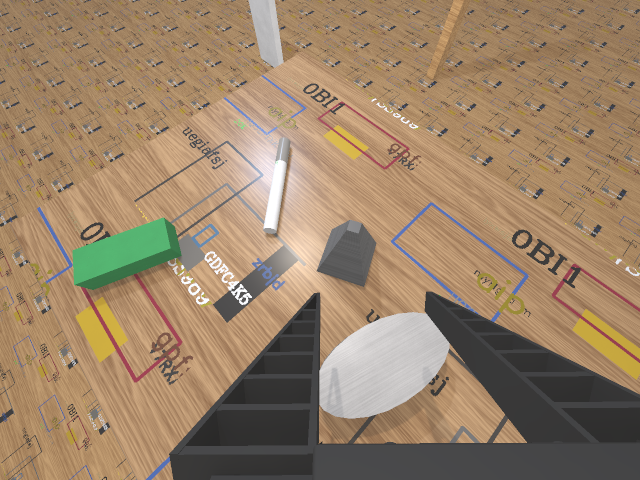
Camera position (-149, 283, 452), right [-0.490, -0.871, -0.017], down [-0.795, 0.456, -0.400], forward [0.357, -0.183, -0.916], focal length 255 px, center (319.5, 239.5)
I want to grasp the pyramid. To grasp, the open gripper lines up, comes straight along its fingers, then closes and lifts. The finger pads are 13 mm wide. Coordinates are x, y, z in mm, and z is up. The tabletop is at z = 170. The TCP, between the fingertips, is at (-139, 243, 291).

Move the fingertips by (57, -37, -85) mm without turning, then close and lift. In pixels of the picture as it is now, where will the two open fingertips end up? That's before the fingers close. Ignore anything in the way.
(325, 250) and (388, 249)

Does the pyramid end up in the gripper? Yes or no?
Yes

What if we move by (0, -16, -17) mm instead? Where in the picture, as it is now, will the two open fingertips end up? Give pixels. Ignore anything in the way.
(340, 295) and (434, 294)

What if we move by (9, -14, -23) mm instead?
(331, 287) and (421, 286)

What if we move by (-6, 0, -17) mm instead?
(325, 315) and (422, 314)

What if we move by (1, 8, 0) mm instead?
(308, 307) and (414, 306)
